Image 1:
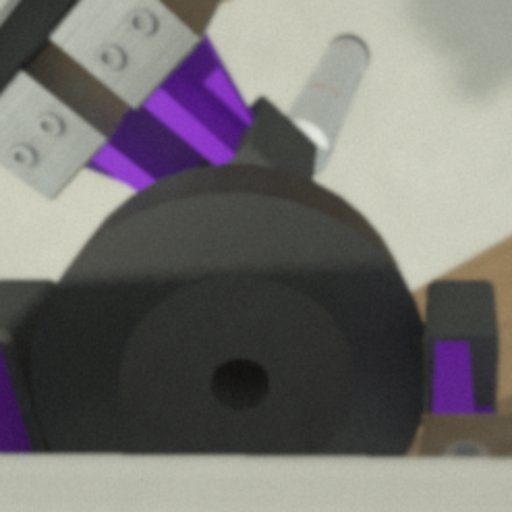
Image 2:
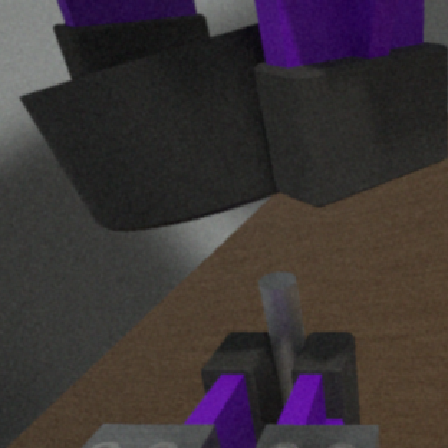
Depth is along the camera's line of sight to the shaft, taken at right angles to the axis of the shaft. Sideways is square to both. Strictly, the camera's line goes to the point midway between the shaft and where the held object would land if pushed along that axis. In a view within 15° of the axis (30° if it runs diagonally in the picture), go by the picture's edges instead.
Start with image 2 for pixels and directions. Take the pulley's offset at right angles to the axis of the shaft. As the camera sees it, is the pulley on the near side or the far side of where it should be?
the far side

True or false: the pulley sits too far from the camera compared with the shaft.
True

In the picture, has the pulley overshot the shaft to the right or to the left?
It has overshot to the left.

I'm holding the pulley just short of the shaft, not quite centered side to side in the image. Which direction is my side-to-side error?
Leftward.

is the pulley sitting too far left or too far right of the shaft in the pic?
too far left

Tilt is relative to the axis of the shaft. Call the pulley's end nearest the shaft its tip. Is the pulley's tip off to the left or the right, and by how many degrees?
The right, 13°

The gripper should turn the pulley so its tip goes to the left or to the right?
So the tip goes to the left.

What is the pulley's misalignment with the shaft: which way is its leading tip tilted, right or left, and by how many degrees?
Right, 13 degrees

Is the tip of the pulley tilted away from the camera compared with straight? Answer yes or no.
no
